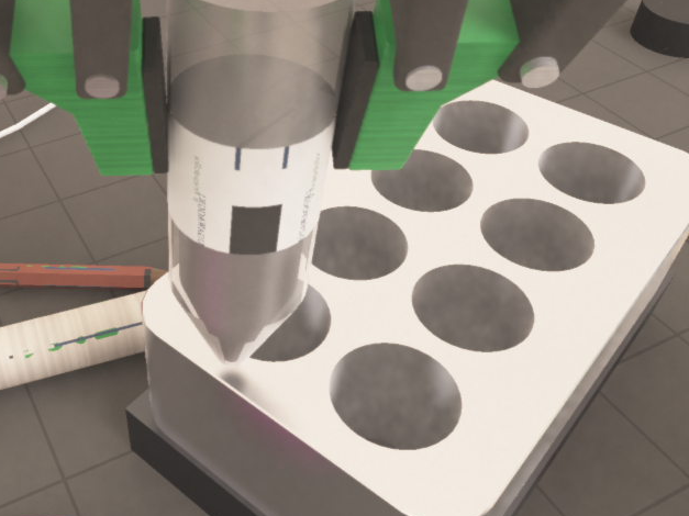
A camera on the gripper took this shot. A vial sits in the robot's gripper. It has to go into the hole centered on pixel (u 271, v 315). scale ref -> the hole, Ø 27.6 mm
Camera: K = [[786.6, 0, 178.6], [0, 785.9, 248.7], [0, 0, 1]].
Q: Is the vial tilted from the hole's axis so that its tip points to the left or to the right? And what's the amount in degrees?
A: Left, 2 deg

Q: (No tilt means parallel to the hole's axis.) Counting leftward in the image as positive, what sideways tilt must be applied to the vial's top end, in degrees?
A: 2°

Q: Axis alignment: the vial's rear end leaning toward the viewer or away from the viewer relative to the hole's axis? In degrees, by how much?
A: 0 deg

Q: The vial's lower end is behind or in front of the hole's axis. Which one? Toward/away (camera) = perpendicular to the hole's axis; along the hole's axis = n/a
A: In front
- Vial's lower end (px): (231, 353)
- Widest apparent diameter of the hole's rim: 119 px
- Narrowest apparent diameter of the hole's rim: 88 px
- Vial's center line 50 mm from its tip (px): (246, 171)
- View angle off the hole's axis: 41 deg
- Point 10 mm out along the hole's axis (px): (273, 285)
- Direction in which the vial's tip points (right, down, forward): [0.00, 0.72, 0.70]
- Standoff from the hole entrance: 5 mm
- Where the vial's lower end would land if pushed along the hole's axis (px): (231, 368)
